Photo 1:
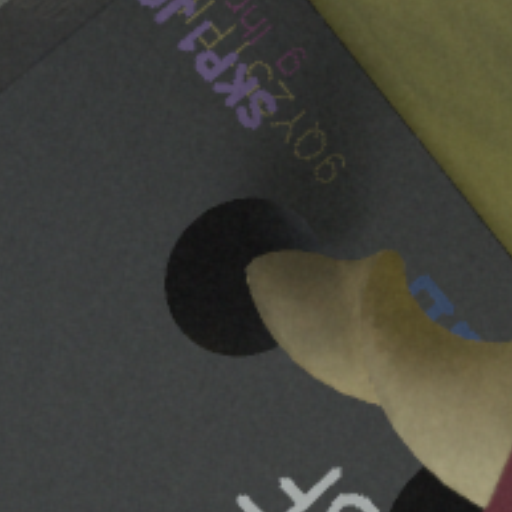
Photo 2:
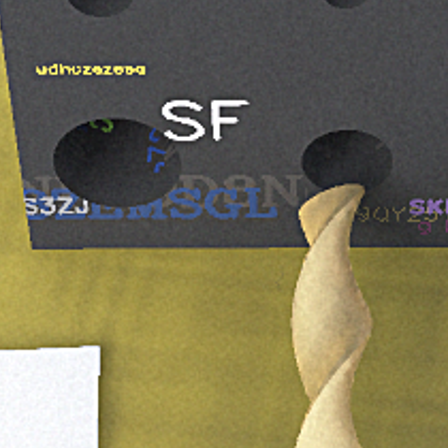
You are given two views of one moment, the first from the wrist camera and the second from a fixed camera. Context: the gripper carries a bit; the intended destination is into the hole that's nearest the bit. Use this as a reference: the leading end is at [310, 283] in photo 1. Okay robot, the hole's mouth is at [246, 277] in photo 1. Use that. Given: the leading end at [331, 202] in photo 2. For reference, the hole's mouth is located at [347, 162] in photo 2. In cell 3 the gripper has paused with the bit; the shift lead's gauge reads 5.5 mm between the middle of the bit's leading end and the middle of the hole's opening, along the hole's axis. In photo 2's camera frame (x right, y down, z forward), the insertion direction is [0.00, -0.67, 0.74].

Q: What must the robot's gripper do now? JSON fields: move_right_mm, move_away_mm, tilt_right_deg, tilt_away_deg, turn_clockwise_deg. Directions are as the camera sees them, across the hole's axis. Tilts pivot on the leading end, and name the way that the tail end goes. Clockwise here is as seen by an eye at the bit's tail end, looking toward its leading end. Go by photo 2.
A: {"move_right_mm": 2.6, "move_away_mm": -3.6, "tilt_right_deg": 0, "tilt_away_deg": 0, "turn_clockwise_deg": 0}
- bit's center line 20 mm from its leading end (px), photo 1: [387, 334]
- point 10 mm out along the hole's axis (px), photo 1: [278, 301]
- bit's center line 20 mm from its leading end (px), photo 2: [331, 296]
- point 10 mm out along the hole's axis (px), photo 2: [347, 207]
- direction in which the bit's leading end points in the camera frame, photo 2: [-0.01, -0.67, 0.74]
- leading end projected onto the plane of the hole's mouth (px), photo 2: [331, 177]
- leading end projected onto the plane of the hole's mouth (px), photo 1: [292, 271]

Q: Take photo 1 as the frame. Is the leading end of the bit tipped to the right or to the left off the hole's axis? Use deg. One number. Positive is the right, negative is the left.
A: 0.2
